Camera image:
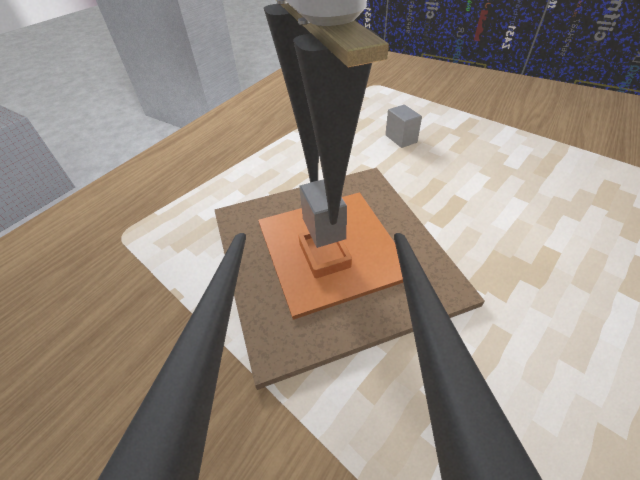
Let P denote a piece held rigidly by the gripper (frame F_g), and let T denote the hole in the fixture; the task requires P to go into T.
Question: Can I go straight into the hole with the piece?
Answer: Yes. It's lined up and straight, so guide it straight in.

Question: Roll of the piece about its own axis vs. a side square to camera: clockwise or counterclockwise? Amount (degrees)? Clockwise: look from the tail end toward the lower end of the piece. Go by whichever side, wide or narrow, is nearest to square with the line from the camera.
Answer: Counterclockwise, 18°

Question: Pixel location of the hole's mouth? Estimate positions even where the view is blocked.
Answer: (324, 245)

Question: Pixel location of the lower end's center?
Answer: (323, 229)

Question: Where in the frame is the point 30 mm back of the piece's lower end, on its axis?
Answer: (322, 199)

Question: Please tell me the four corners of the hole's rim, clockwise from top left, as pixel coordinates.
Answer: (303, 235), (330, 227), (346, 256), (317, 265)

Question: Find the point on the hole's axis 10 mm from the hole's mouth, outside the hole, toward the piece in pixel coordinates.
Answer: (323, 236)

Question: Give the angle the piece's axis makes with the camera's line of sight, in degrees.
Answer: 45°

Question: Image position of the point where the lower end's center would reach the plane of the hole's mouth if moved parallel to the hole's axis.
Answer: (324, 245)

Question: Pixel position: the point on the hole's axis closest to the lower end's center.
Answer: (323, 229)

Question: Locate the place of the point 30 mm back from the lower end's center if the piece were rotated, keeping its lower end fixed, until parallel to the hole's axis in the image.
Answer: (322, 199)

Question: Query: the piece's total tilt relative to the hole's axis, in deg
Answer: 0°
